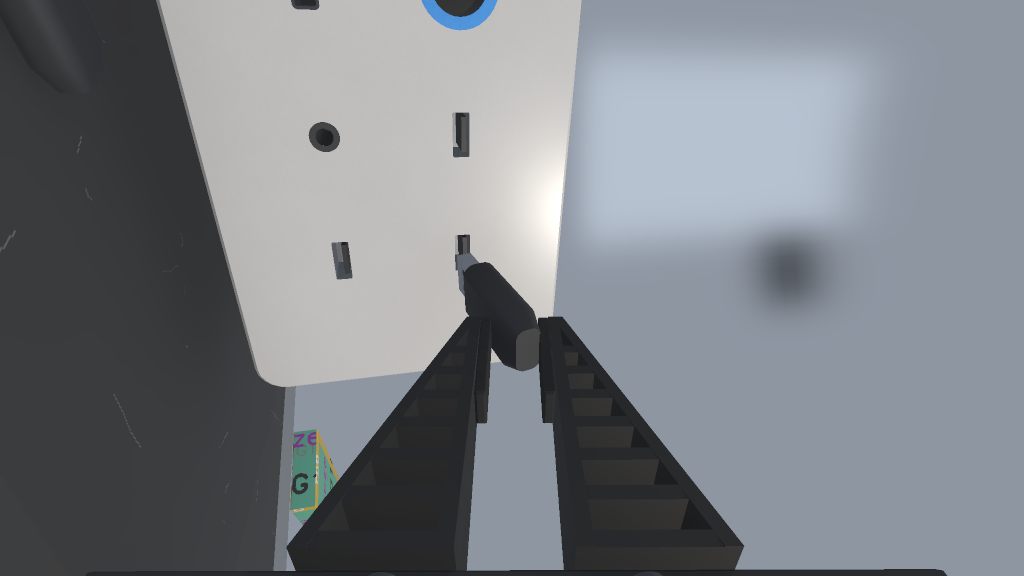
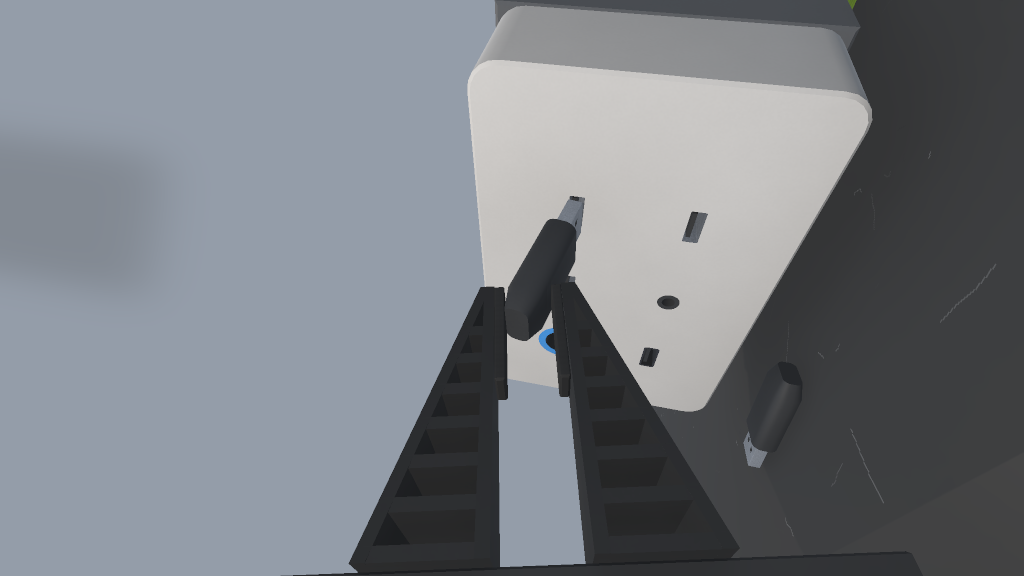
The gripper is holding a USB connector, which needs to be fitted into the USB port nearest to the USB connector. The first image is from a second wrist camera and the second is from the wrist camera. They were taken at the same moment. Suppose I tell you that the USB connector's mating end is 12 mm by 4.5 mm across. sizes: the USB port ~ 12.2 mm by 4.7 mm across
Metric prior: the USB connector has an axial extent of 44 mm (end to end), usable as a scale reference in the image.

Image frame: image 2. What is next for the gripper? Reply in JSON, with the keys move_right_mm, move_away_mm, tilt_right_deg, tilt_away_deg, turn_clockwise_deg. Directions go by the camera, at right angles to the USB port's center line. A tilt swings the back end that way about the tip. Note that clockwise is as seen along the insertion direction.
{"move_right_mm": 0.0, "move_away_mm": 3.5, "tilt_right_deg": 11, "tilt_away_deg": -1, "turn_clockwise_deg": 3}
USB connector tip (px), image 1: (464, 271)
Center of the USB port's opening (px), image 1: (462, 252)
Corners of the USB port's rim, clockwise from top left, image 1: (454, 235), (469, 234), (470, 269), (455, 270)
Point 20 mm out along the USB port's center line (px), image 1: (473, 282)
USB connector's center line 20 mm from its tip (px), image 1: (489, 302)
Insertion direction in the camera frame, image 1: [-0.24, -0.49, 0.84]
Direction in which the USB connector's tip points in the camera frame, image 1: [-0.42, -0.47, 0.78]
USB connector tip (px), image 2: (574, 216)
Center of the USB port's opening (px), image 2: (575, 211)
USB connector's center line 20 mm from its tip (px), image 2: (551, 260)
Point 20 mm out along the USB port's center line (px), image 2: (566, 257)
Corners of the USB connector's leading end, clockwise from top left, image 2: (568, 198), (583, 201), (581, 232), (567, 229)
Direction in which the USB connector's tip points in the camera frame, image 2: [0.40, -0.71, 0.58]
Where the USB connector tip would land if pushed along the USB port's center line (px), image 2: (577, 203)
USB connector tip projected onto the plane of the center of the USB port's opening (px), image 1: (461, 262)
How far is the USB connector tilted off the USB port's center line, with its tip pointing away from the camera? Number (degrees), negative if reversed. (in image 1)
-3
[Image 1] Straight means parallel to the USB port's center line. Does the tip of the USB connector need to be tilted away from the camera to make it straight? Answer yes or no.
yes
